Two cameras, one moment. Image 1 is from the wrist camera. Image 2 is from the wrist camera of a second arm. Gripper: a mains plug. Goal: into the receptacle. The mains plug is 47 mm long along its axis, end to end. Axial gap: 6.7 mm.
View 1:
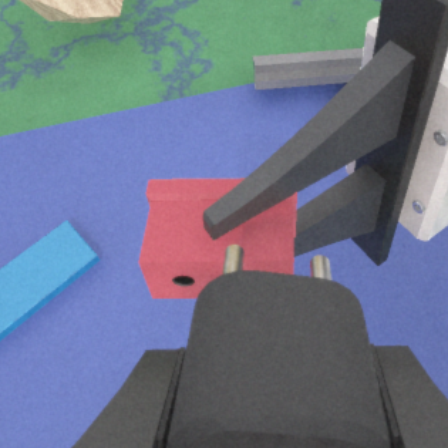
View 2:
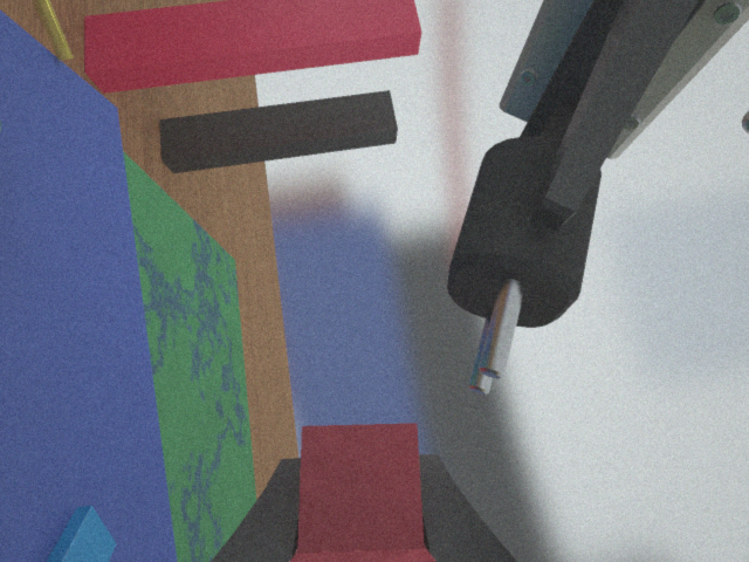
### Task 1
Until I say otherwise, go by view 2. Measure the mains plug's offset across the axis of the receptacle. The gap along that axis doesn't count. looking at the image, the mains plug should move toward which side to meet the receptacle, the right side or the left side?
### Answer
the left side
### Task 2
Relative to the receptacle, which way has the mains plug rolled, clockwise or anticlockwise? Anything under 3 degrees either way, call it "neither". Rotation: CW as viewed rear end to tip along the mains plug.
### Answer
Clockwise
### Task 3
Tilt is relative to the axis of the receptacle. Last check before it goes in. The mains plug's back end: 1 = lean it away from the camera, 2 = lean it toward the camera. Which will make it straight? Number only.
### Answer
2
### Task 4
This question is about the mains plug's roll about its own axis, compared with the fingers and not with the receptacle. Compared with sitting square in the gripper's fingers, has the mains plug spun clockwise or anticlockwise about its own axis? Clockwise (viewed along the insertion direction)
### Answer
Clockwise
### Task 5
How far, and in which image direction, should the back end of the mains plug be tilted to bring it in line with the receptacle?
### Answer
20.3° to the left
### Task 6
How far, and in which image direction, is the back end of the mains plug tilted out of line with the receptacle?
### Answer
20.3° to the right
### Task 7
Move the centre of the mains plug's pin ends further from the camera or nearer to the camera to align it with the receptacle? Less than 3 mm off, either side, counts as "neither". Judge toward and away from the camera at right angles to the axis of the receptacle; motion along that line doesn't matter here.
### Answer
Further
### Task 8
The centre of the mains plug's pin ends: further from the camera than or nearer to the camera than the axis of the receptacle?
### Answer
Nearer
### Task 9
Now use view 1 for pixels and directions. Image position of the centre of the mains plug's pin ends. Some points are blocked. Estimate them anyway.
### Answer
[277, 256]
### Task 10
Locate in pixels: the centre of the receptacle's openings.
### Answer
[219, 280]
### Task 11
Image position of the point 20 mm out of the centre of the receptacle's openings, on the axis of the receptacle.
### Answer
[213, 359]
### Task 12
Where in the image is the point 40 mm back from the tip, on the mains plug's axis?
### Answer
[278, 432]
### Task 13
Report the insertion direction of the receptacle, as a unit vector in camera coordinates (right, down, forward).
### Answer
[-0.02, -0.70, 0.71]
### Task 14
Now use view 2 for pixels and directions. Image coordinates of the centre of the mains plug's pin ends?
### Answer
[483, 384]
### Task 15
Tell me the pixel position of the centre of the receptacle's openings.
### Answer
[359, 425]
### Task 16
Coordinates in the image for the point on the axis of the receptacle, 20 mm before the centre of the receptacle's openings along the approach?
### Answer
[358, 334]
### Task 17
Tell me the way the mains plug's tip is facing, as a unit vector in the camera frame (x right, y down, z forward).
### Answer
[-0.33, 0.88, -0.33]
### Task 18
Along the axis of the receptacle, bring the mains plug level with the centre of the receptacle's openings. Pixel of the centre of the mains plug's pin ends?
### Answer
[487, 421]
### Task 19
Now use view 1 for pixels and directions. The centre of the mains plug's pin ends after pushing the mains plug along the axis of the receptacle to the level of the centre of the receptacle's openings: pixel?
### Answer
[277, 230]
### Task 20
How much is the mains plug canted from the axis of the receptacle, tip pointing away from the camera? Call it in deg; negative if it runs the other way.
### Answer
+20.5
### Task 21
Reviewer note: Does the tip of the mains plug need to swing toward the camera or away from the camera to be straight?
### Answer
The tip needs to swing 20.5° toward the camera.
